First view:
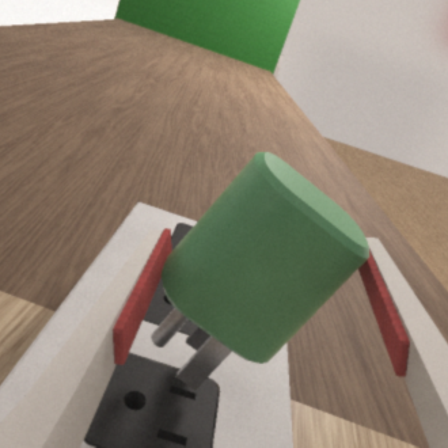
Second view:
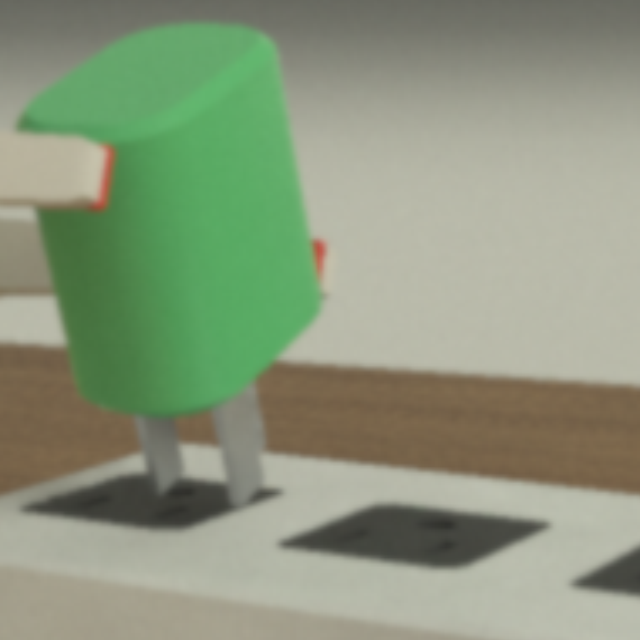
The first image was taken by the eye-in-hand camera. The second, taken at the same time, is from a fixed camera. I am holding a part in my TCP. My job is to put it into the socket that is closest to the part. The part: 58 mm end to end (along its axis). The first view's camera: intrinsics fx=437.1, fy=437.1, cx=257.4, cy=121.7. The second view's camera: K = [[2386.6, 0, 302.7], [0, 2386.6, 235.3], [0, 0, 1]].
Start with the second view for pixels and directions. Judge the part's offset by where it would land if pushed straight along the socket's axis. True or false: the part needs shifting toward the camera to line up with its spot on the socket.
False

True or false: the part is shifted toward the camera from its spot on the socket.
True

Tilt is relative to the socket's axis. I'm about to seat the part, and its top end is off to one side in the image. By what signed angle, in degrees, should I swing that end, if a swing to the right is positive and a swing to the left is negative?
10°

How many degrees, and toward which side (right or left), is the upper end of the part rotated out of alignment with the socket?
10° to the left

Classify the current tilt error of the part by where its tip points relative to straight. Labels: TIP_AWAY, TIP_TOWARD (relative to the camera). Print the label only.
TIP_AWAY

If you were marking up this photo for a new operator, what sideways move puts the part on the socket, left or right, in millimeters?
Left, 10.2 mm
